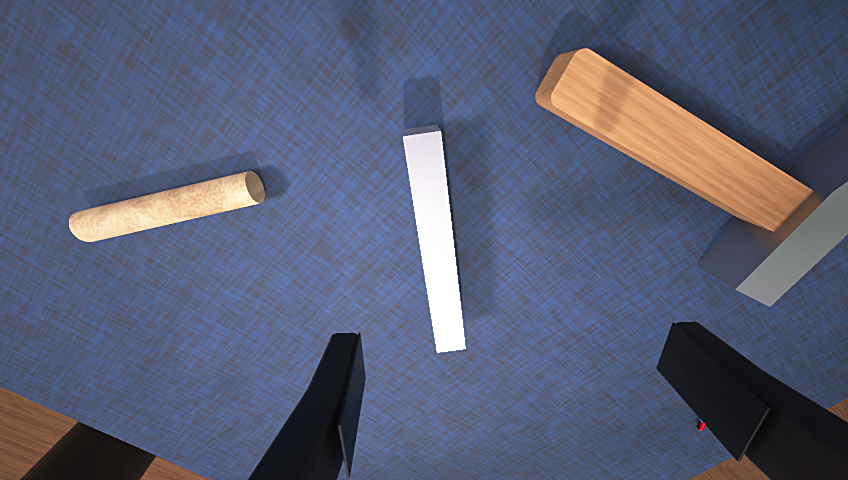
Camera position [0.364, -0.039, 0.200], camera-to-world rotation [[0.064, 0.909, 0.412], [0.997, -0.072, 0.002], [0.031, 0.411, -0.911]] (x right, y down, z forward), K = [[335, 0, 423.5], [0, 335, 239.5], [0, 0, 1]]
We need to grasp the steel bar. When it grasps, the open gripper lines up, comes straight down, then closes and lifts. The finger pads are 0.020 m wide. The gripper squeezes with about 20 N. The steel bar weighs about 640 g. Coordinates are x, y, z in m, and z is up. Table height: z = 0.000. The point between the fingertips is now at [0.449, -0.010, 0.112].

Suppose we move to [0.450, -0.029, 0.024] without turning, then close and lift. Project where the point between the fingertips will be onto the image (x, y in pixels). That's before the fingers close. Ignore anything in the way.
[440, 248]

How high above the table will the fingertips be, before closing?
0.024 m

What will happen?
It's held firmly, and lifts cleanly.

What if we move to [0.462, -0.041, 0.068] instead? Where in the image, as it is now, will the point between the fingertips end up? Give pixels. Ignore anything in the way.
[423, 310]

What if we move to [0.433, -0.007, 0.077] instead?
[501, 262]

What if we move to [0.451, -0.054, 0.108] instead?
[388, 358]

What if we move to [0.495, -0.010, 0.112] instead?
[509, 439]
